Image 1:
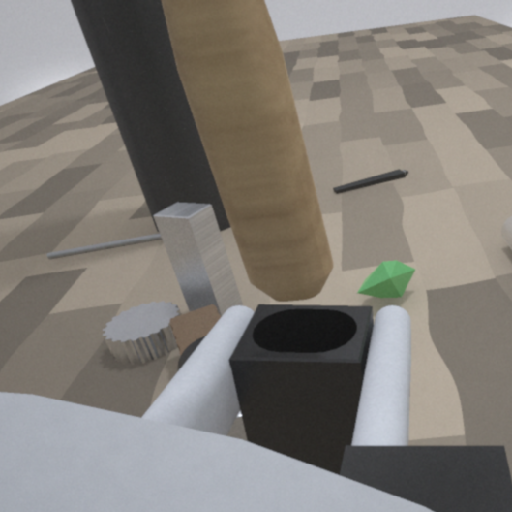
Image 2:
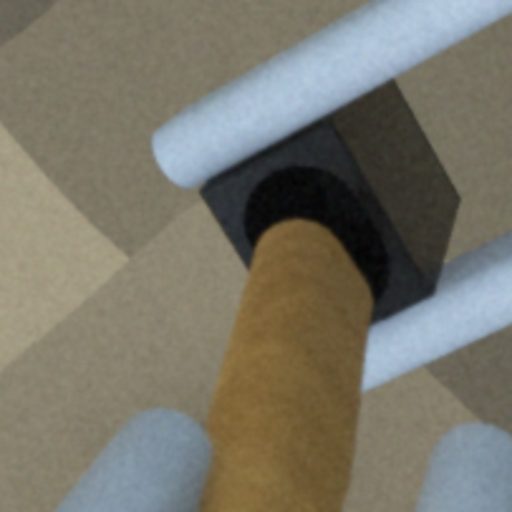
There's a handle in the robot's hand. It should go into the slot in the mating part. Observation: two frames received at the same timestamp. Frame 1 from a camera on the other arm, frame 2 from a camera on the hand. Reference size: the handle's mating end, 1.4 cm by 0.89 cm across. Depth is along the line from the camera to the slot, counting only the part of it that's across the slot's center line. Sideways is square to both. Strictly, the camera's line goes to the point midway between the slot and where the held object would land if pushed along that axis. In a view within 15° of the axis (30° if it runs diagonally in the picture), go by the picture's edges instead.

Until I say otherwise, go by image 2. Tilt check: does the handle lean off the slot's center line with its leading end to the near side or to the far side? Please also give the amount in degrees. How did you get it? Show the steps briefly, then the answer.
If it were straight, the handle would be seen about 22° from end-on
It's seen about 25° from end-on
Its tail end leans 25 - 22 = 3° to the far side, so its leading end points to the near side
Answer: near side, 3°
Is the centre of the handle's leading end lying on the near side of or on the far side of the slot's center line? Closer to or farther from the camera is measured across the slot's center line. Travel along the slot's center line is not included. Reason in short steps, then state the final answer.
Image 2: leading end at (317, 264), slot at (317, 245)
Image 1: leading end at (297, 291), slot at (305, 329)
Let g be the gap along the axis, d the offset away from image 2's camera, and s the offset to the right in image 2
s ≈ 0.9 mm
In image 2 it looks 1.7 mm out along the axis: 0.36 g + 0.93 d - 0.01 s = 1.7
In image 1 it looks 6.4 mm out along the axis: 0.83 g + 0.54 d - 0.16 s = 6.4
Solving: g = 8.9 mm, d = -1.6 mm
Answer: near side
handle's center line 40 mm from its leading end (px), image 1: (222, 32)
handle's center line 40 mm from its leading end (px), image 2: (275, 473)
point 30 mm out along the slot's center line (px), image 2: (261, 350)
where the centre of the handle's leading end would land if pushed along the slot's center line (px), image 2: (331, 237)
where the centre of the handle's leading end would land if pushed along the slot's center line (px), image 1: (303, 335)
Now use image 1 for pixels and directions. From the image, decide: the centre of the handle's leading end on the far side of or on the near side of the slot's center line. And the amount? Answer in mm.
near side, 1.8 mm
